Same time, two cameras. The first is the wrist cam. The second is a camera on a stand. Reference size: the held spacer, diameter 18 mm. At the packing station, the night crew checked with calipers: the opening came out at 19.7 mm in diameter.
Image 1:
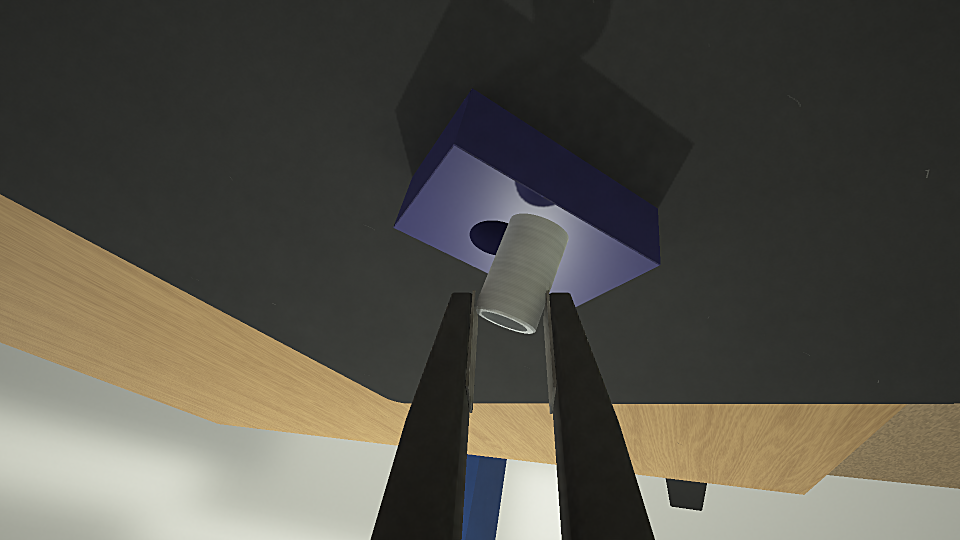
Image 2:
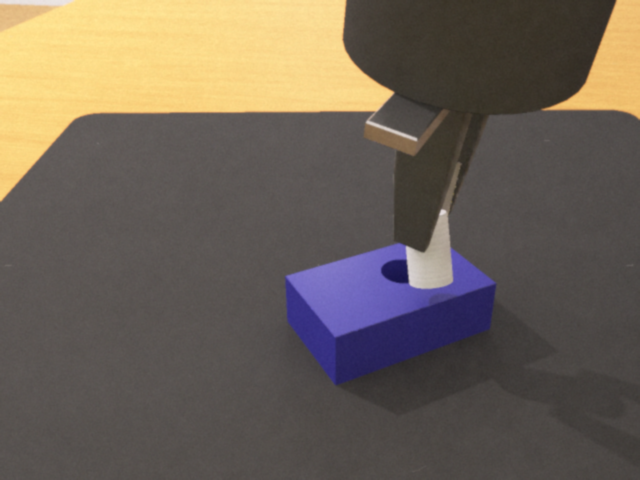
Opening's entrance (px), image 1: (497, 239)
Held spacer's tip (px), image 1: (539, 229)
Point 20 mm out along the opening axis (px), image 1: (487, 287)
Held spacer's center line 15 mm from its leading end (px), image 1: (521, 275)
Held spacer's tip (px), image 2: (431, 281)
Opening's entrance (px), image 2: (402, 271)
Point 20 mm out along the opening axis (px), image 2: (404, 233)
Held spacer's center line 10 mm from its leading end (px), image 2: (429, 258)
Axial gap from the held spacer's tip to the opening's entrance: 9.3 mm
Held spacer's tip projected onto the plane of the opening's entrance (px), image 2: (429, 299)
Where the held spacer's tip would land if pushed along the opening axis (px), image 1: (542, 206)
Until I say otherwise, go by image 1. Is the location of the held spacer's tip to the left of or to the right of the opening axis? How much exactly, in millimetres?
12.5 mm right
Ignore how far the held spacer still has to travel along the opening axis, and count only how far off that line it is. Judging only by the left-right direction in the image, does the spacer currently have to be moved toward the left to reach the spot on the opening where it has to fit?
Yes
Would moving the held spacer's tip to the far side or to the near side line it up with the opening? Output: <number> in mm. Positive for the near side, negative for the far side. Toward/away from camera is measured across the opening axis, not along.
-20.2
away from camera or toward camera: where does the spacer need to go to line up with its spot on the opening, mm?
away from camera, 20.2 mm
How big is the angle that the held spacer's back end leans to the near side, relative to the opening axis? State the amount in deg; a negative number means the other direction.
-16
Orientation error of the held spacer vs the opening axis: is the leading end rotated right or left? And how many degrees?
11° right
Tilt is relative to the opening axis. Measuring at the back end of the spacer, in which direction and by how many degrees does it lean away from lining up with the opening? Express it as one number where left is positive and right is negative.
+11°
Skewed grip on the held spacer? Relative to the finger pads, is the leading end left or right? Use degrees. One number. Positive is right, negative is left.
21
